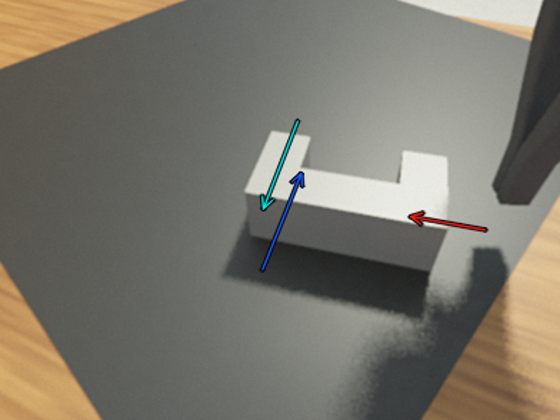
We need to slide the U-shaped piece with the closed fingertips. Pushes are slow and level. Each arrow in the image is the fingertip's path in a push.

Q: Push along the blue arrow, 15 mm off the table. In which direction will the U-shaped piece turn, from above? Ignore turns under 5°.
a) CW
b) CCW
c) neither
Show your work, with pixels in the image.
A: The push goes from [262, 270] to [301, 173].
In the image, it goes mostly up.
The center of mass is at [345, 203].
The push's line passes left of the center of mass.
Pushing up, left of the center of mass, turns it clockwise.
Answer: a
